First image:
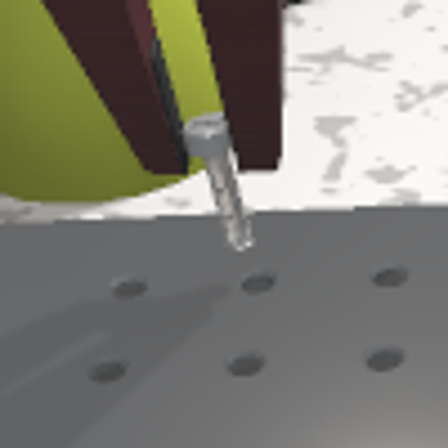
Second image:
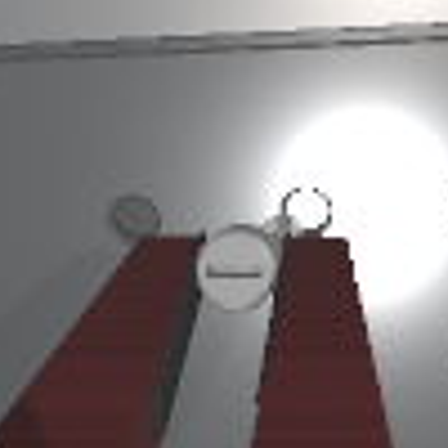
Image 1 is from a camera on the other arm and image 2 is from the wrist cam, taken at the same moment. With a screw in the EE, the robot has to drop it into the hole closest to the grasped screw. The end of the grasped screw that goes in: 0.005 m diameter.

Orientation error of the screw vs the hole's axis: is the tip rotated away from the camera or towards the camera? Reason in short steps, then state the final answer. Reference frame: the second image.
Tip at [284, 230]
20 mm back along its center line: [245, 263]
If it were straight, that would be at [267, 282]
The difference has a component of 11.3 px towards the camera
At about 8.08 px/mm, that's 11.3 / 8.08 = 1.4 mm
Its rear end leans asin(1.4 / 20) = 4° that way, so its tip points away from the camera
Final answer: away
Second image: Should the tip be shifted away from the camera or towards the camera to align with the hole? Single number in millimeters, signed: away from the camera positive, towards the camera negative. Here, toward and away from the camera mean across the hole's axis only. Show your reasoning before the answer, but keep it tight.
The second image: tip at [284, 230], hole at [306, 212]
The first image: tip at [240, 245], hole at [257, 280]
Let g be the gap along the axis, d the offset away from the second image's camera, and s the offset to the right in the second image
s ≈ -2.1 mm
In the second image it looks 3.1 mm out along the axis: 0.3 g + 0.95 d + 0.02 s = 3.1
In the first image it looks 7.0 mm out along the axis: 0.82 g - 0.49 d - 0.3 s = 7.0
Solving: g = 8.2 mm, d = 0.7 mm
Final answer: -0.7
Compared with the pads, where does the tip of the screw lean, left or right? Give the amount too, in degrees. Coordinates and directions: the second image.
7° right
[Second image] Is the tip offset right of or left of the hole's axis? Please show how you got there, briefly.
Tip at [284, 230], hole at [306, 212]
Gap along the axis ≈ 8.2 mm
Pushed straight in, it lands at [291, 212]
Its miss has a component of 14.6 px left
Scale that way ≈ 7.1 px/mm
Offset = 14.6 / 7.1 = 2.1 mm
Final answer: left
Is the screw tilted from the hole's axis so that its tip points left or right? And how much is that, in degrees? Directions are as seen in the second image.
9° right
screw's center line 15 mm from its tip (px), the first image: [220, 172]
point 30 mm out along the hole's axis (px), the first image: [236, 143]
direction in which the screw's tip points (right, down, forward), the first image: [0.18, 0.84, 0.51]
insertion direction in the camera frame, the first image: [0.06, 0.78, 0.62]
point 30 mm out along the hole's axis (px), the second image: [284, 287]
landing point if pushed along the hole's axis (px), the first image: [246, 281]
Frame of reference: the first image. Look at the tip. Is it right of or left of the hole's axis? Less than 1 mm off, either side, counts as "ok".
left
